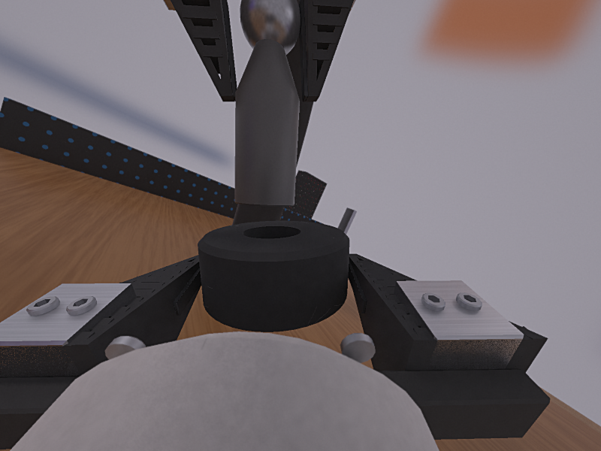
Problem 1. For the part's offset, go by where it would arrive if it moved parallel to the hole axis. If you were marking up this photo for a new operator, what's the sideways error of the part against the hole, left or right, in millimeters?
Left, 2.4 mm
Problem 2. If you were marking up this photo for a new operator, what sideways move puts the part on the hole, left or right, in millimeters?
Right, 2.4 mm
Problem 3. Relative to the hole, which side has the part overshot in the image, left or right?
Left
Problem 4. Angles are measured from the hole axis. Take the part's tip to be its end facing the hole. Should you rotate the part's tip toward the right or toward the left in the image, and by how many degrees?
Toward the right, 4°
